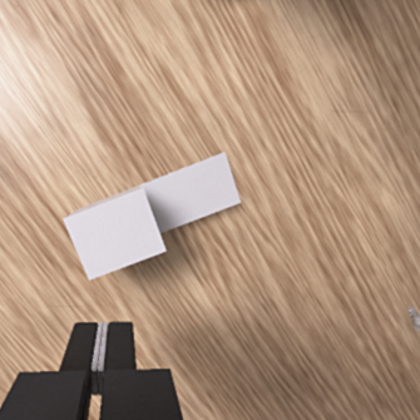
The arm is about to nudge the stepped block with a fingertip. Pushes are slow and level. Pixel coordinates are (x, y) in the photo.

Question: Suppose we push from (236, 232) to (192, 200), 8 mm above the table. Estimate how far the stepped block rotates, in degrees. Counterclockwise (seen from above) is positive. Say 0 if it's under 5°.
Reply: 20
